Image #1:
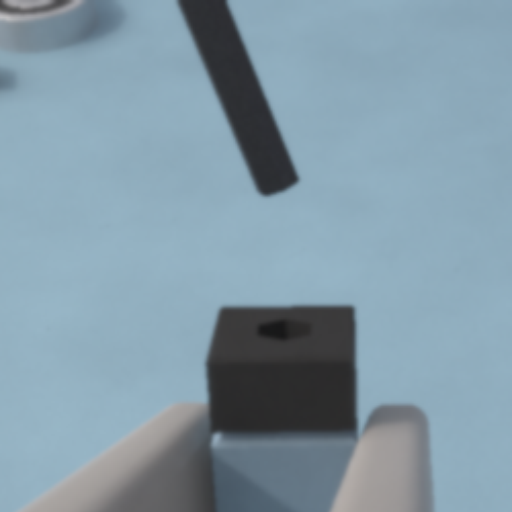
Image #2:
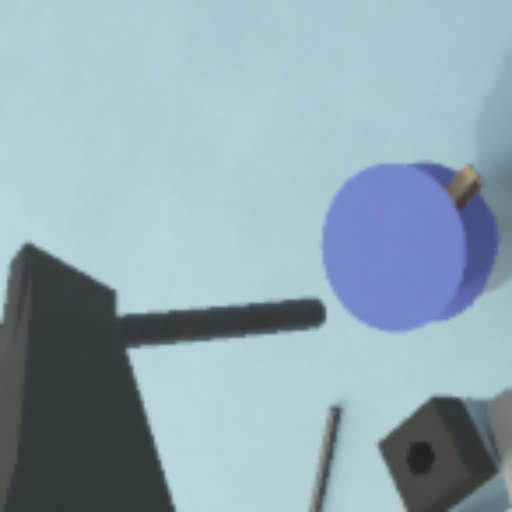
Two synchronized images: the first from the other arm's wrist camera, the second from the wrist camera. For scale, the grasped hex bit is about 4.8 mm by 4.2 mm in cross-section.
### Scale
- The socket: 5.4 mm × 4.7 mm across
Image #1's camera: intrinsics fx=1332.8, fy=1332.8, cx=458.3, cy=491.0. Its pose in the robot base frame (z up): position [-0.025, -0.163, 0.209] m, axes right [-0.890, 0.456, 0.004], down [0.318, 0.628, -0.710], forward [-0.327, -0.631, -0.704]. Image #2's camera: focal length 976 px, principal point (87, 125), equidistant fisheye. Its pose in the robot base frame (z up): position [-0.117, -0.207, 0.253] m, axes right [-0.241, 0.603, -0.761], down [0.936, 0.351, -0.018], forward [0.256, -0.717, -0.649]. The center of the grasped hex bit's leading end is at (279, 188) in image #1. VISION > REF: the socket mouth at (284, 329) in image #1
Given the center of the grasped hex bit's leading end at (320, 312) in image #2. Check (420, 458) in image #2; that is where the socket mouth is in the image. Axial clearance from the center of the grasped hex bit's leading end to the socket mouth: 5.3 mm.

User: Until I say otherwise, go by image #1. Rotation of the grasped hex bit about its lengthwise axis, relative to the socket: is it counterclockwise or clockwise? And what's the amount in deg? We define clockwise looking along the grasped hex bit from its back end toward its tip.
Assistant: 18° counterclockwise
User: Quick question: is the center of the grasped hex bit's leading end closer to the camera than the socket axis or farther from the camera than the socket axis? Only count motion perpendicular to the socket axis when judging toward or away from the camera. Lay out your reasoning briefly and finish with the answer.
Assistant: Image #1: tip at (279, 188), socket at (284, 329)
Image #2: tip at (320, 312), socket at (420, 458)
Let g be the gap along the axis, d the offset away from image #1's camera, and s the offset to the right in image #1
s ≈ 0.2 mm
In image #1 it looks 14.4 mm out along the axis: 0.94 g + 0.35 d = 14.4
In image #2 it looks -21.3 mm across the axis (down is positive): -0.79 d - 0.61 s = -21.3
Solving: g = 5.3 mm, d = 26.8 mm
Answer: Farther
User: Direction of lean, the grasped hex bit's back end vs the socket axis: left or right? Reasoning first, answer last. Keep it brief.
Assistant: Tip at (279, 188)
10 mm back along its center line: (240, 94)
If it were straight, that would be at (275, 88)
The difference has a component of 34.7 px left
At about 10.17 px/mm, that's 34.7 / 10.17 = 3.4 mm
Its back end leans asin(3.4 / 10) = 20° that way, so its tip points right
Answer: Left
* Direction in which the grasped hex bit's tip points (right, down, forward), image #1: [0.33, 0.83, 0.46]
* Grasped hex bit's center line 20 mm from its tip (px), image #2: (196, 325)
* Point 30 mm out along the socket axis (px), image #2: (259, 451)
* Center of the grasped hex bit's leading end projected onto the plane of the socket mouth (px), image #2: (344, 316)
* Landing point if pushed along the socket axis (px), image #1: (282, 239)
